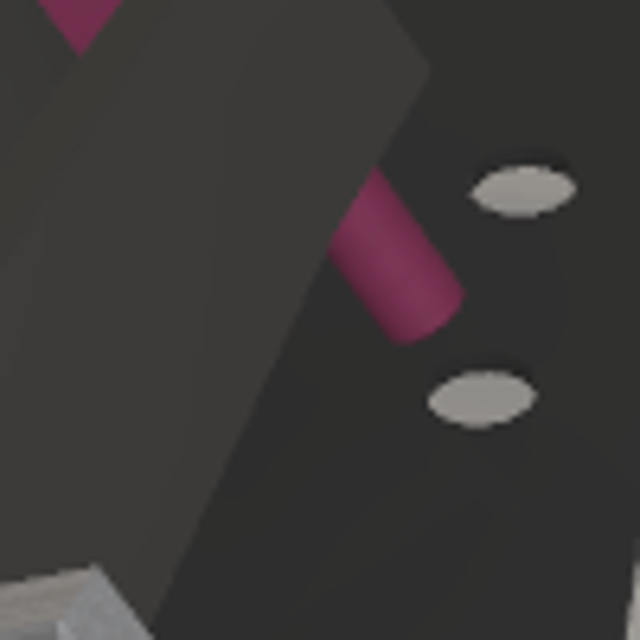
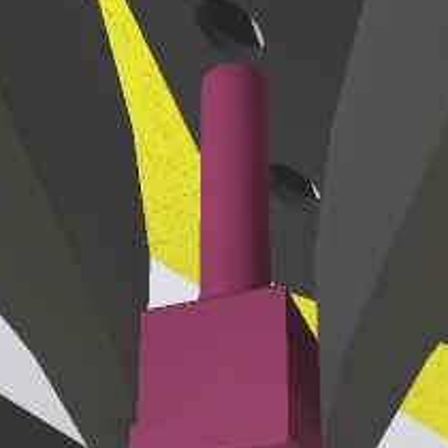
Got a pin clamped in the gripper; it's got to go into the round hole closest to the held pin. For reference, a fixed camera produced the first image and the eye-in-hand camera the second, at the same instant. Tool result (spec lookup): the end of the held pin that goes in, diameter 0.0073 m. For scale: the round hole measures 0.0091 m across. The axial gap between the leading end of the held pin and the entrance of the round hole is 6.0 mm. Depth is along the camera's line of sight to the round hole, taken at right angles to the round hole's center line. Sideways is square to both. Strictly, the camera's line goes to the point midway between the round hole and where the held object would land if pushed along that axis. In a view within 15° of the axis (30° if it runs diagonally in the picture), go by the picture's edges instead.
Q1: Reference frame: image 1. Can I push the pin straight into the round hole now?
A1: No. Tilt the pin's rear end 29° right and 12° to the near side, pivoting on its leading end. Shift the pin 4 mm right and 2 mm to the near side. Then slide it straight in.
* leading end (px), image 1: [428, 317]
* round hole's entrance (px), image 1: [481, 388]
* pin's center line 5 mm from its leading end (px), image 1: [394, 270]
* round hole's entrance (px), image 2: [228, 28]
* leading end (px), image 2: [235, 84]
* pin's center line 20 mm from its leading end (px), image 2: [235, 239]
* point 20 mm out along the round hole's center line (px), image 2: [133, 163]
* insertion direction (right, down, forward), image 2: [0.51, -0.83, 0.25]
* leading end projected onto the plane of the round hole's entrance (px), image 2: [262, 44]
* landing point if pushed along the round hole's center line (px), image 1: [432, 374]

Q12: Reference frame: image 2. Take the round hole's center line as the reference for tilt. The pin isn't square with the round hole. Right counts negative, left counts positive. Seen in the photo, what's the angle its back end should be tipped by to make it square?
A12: 26°

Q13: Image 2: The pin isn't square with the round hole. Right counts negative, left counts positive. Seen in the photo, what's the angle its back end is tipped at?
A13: -26°

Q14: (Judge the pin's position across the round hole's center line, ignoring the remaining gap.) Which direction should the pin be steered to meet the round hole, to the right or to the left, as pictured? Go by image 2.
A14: It should be steered to the left.

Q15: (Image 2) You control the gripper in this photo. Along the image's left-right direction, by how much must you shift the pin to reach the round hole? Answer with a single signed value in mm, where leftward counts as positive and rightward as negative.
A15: +4 mm
